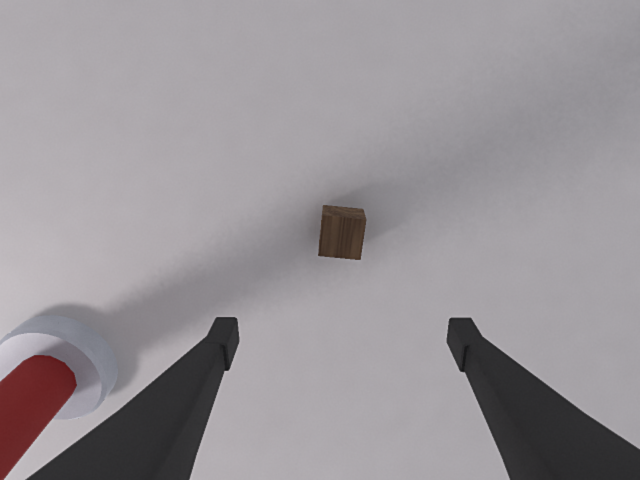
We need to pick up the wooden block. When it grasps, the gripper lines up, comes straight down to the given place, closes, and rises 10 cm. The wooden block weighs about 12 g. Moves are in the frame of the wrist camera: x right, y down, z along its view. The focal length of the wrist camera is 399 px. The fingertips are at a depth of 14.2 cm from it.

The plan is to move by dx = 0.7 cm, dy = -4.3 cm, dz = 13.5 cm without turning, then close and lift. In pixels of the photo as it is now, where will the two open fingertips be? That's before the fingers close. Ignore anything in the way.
(288, 224) and (394, 223)

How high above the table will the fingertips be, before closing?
0.6 cm

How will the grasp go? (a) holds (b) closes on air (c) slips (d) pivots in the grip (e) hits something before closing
a
